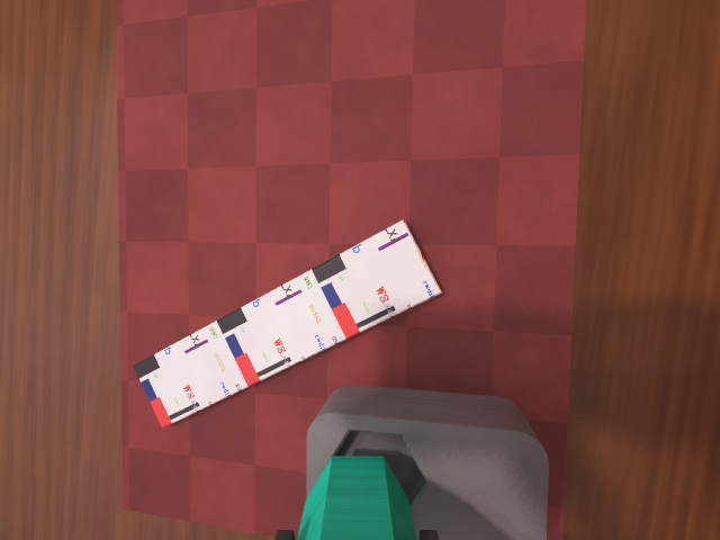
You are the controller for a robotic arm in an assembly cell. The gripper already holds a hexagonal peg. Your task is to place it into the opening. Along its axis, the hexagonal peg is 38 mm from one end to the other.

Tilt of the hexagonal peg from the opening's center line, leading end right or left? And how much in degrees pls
Left, 11°

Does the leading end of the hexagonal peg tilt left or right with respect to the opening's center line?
Left

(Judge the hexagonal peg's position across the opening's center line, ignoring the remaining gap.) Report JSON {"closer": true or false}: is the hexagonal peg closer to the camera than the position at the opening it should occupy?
{"closer": false}

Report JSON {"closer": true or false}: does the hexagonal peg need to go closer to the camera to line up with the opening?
{"closer": true}

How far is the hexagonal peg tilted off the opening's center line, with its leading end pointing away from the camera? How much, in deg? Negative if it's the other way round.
3

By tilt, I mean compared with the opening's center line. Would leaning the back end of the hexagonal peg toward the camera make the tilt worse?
Yes

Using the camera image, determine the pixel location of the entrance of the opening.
[374, 477]

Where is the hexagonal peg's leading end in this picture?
[357, 499]

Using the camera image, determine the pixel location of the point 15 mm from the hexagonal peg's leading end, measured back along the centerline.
[357, 535]

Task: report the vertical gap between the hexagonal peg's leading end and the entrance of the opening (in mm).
3.6 mm

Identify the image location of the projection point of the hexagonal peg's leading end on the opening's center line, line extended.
[373, 483]

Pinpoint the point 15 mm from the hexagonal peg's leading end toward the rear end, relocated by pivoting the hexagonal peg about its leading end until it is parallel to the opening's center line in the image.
[347, 534]

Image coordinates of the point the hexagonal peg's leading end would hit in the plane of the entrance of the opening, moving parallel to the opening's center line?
[359, 492]
